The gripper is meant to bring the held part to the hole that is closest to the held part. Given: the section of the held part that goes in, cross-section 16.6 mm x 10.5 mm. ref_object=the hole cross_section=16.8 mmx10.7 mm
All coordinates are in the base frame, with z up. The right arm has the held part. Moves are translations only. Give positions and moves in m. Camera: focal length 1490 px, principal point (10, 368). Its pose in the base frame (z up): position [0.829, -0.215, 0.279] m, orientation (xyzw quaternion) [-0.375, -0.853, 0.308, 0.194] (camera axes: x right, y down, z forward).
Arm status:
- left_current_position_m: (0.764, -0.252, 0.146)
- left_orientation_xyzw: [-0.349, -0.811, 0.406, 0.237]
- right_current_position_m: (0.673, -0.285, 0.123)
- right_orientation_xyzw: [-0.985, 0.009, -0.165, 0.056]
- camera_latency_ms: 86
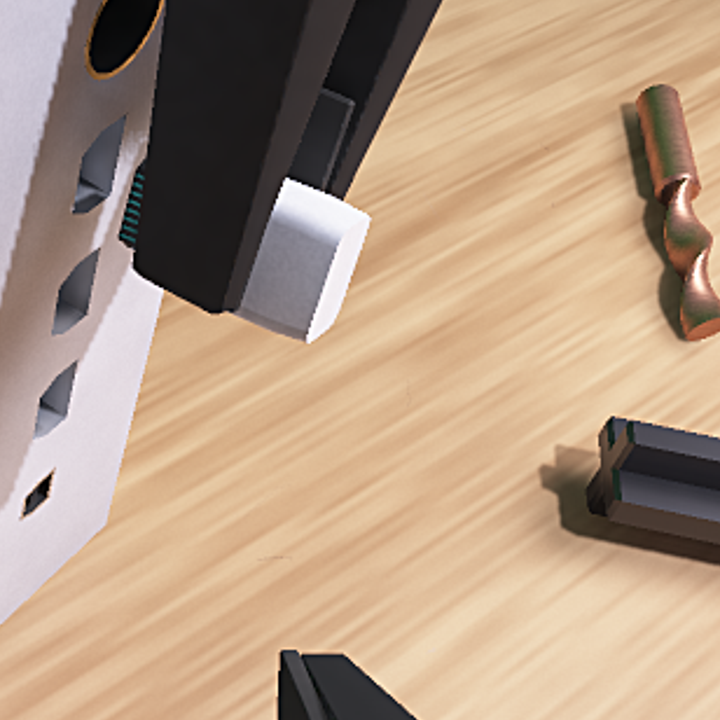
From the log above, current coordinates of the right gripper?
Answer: (0.673, -0.285, 0.123)
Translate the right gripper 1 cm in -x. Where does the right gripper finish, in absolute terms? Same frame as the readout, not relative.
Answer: (0.663, -0.285, 0.123)
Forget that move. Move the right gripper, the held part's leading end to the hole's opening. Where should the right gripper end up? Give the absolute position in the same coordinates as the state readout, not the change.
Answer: (0.673, -0.294, 0.123)
